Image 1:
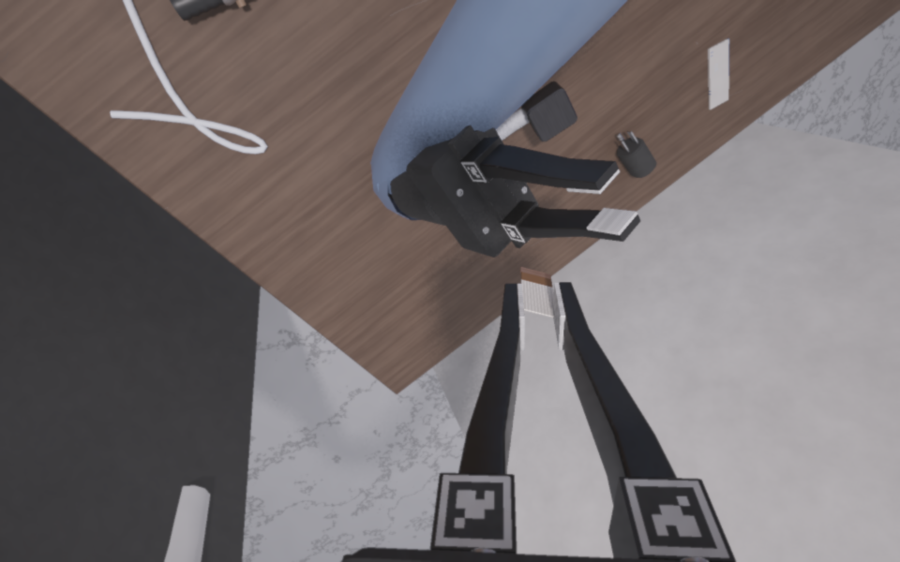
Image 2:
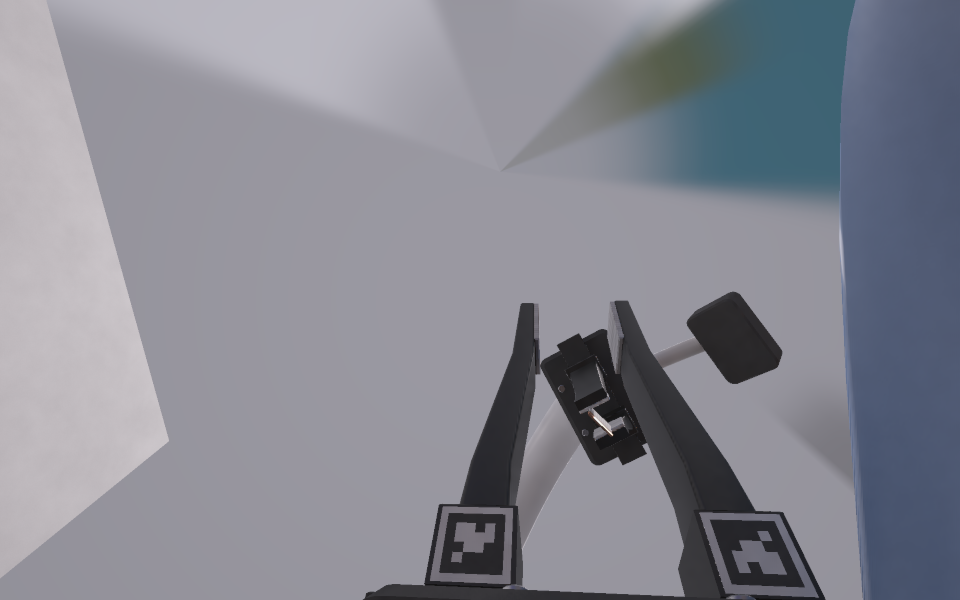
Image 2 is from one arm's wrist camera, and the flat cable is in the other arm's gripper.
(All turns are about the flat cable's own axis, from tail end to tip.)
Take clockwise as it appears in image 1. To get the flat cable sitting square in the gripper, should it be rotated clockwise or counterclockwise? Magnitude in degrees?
counterclockwise, 18°
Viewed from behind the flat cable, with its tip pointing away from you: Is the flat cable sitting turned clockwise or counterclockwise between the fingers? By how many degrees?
clockwise, 18°
